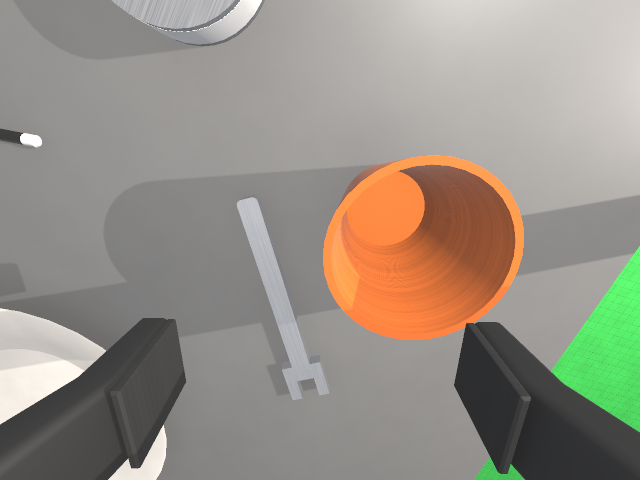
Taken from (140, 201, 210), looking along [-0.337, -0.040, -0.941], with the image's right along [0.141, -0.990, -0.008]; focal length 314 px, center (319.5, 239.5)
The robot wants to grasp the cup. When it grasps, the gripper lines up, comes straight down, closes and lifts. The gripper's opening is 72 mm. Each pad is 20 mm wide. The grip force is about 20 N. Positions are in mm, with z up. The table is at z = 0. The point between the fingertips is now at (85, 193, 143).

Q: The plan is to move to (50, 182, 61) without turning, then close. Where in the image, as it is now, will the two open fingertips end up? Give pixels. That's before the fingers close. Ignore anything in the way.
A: (266, 304) and (399, 306)

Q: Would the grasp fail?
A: Yes.

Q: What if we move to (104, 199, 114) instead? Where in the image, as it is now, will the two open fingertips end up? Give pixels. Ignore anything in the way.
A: (203, 241) and (424, 244)

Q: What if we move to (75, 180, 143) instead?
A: (232, 387) and (496, 391)

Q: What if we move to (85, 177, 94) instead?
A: (273, 275) and (450, 278)
